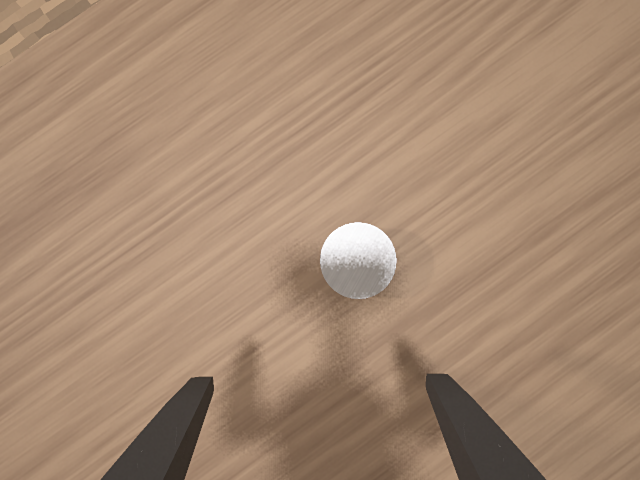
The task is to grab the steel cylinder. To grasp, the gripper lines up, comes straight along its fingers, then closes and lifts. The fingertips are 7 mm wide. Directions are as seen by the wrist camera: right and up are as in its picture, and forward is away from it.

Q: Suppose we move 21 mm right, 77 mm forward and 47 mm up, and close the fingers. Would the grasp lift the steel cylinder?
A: Yes

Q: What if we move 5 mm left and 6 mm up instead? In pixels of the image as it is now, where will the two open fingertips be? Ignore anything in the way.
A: (201, 368) and (413, 365)

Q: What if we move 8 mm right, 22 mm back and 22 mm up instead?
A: (219, 340) and (468, 337)

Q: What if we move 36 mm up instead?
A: (213, 289) and (425, 286)
